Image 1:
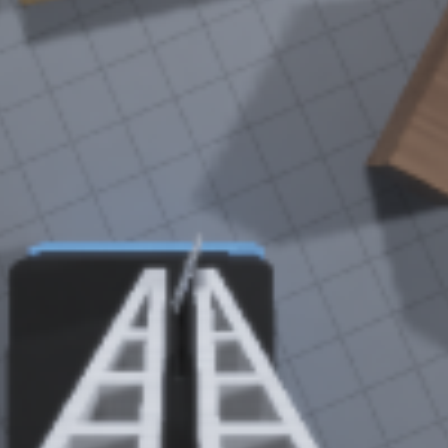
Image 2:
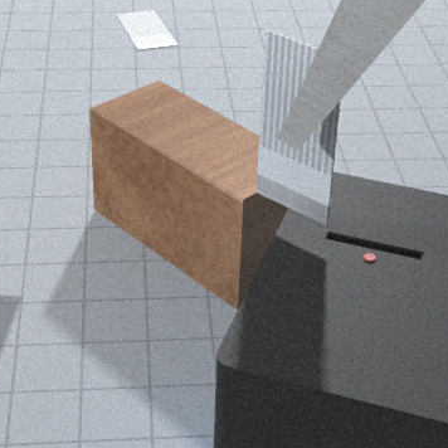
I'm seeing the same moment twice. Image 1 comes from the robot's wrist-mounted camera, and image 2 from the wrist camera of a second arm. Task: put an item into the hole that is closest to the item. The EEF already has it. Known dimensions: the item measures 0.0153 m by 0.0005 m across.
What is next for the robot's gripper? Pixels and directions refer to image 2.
Roll the item 20° counterclockwise, as seen from its rear end. Move the item 15.1 mm right and 3.8 mm towards the camera. Then guide it straight in.

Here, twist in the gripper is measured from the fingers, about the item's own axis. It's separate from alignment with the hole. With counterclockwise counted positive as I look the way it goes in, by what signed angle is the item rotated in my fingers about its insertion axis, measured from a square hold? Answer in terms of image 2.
-20°

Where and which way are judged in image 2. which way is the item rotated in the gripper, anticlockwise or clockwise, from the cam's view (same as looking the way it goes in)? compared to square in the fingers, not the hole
clockwise
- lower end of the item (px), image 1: (185, 269)
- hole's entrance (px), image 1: (180, 340)
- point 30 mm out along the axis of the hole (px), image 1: (180, 363)
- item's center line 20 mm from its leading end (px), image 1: (186, 277)
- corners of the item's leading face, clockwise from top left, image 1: (196, 235), (199, 236), (174, 302), (172, 301)
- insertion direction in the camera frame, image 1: [0.00, 0.09, 1.00]
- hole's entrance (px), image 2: (374, 245)
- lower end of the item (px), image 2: (291, 207)
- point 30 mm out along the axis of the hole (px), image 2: (394, 94)
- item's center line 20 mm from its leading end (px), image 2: (299, 109)
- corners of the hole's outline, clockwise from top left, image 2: (329, 232), (422, 252), (420, 258), (326, 238)
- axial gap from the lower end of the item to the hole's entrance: 3.4 mm
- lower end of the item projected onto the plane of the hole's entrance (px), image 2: (290, 223)
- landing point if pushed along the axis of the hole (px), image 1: (185, 267)
